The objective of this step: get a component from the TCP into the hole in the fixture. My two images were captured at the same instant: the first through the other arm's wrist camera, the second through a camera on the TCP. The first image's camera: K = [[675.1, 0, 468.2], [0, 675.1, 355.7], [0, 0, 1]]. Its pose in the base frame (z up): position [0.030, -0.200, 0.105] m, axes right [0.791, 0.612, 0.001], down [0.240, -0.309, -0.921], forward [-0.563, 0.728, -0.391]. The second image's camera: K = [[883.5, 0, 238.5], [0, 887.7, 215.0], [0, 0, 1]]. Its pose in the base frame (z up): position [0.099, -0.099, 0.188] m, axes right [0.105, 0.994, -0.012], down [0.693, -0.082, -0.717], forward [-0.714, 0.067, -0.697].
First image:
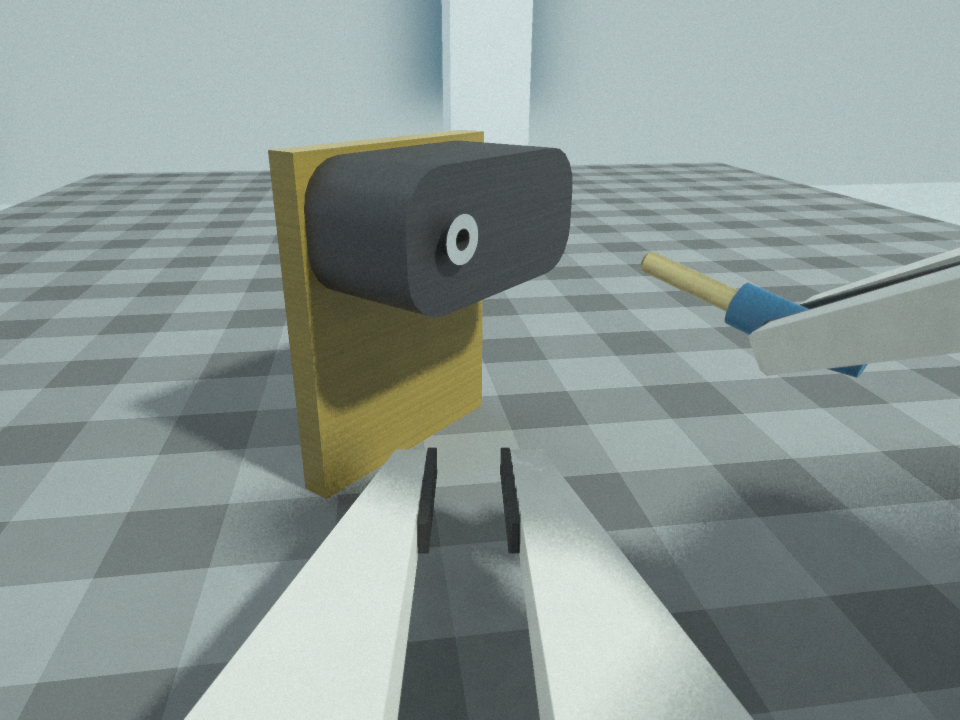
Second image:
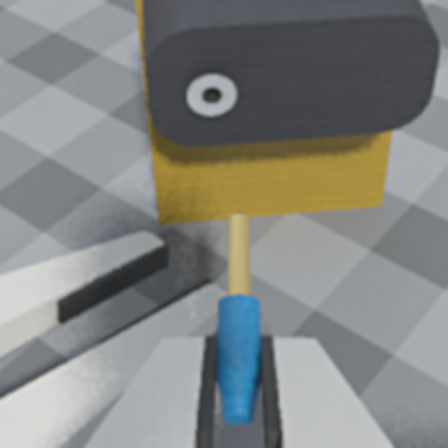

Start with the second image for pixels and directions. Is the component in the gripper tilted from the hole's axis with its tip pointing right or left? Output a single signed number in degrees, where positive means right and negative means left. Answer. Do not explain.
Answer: 7
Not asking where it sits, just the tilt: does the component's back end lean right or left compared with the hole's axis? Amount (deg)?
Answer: 7° left
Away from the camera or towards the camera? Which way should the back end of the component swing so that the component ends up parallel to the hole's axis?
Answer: Towards
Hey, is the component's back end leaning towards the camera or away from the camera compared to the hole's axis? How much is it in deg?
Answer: 12° away
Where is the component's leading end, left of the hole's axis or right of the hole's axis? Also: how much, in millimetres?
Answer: 2 mm right
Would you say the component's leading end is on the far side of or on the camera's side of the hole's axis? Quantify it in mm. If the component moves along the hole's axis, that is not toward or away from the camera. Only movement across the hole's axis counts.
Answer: 2 mm to the camera's side
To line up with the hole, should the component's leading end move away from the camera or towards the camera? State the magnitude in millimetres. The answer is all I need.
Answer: 2 mm away
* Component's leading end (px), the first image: (645, 260)
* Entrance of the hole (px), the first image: (462, 239)
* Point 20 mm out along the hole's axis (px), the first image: (543, 254)
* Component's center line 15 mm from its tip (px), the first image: (721, 295)
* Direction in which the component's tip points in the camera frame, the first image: [-0.70, -0.47, 0.54]
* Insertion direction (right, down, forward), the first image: [-0.79, -0.24, 0.56]
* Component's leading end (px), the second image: (238, 217)
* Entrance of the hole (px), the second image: (211, 95)
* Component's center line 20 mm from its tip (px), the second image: (238, 314)
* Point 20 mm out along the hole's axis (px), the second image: (220, 154)
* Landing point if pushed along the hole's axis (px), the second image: (219, 88)
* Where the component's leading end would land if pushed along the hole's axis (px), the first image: (467, 230)
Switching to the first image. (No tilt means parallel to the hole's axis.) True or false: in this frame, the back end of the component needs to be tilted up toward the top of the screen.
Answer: True
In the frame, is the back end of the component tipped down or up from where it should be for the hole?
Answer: down
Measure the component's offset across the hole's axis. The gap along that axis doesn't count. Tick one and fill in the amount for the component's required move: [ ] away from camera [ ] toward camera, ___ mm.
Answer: Toward camera, 1 mm
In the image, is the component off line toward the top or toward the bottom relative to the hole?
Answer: Toward the top
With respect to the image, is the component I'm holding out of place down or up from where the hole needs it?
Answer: up
